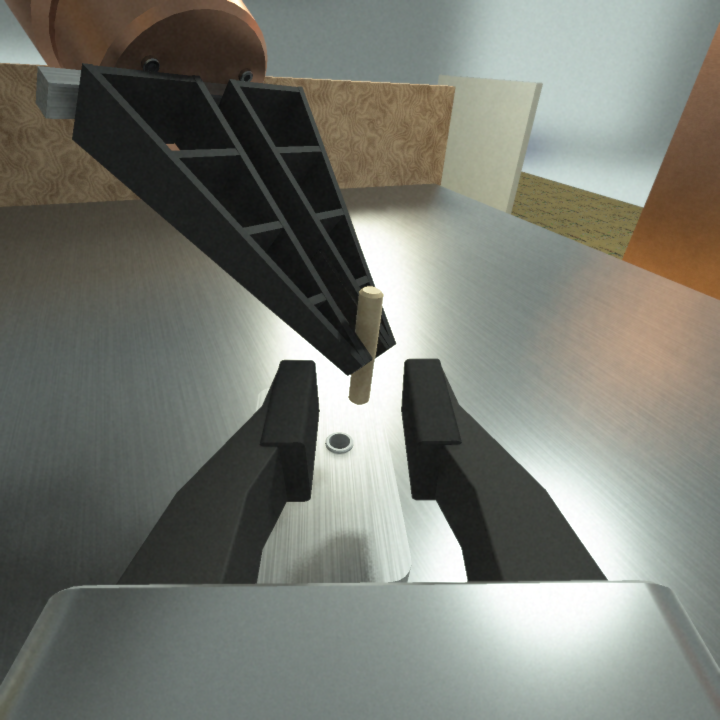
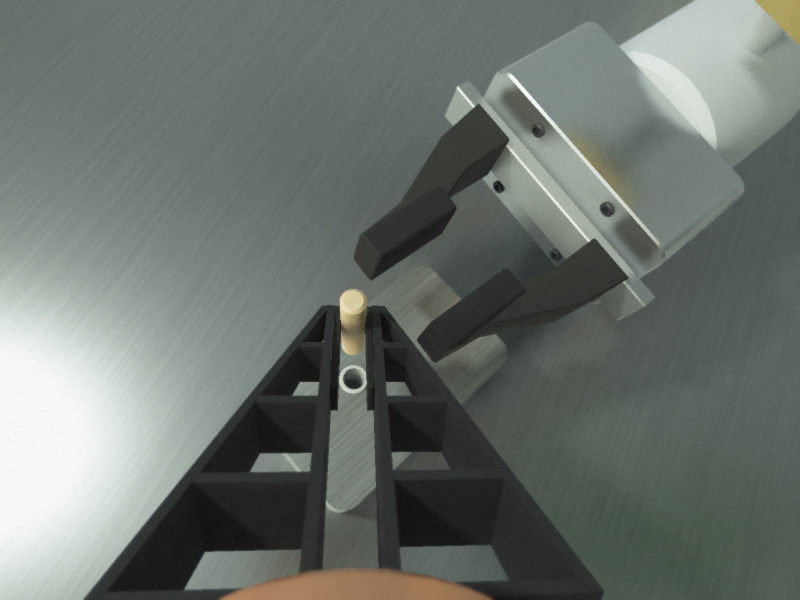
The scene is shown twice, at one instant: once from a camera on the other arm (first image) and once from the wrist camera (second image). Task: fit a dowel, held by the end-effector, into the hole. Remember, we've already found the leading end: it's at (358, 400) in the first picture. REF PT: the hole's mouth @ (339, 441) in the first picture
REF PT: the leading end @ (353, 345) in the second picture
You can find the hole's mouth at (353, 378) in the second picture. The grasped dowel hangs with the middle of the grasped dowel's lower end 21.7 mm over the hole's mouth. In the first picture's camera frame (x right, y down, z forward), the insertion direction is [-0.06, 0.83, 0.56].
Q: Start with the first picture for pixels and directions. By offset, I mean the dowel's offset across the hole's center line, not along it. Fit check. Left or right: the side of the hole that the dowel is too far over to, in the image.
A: Right
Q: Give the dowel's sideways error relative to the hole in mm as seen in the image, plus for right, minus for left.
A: +5.9 mm
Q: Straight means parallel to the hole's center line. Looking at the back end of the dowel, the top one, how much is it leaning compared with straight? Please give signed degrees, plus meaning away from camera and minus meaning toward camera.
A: +2°
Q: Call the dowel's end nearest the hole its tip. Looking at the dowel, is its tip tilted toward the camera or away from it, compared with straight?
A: toward
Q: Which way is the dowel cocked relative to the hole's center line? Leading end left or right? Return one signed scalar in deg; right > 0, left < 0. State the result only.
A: -2
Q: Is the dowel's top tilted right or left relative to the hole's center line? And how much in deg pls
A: Right, 2 deg
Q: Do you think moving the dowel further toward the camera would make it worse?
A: Yes
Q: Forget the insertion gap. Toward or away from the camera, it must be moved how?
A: Away from the camera
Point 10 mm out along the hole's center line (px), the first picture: (340, 420)
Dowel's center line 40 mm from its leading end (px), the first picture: (371, 290)
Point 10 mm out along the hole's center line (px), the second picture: (355, 372)
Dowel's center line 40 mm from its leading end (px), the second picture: (353, 300)
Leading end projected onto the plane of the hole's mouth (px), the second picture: (349, 362)
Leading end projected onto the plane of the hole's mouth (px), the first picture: (355, 446)
